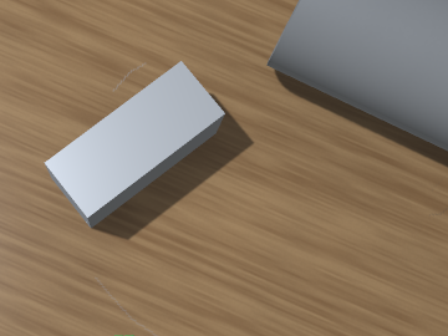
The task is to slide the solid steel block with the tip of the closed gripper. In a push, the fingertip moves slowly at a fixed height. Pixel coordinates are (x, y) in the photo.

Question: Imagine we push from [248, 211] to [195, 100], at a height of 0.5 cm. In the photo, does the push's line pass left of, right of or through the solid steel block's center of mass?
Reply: Right of it

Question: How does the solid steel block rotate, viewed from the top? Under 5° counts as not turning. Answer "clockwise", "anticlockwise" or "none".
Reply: anticlockwise
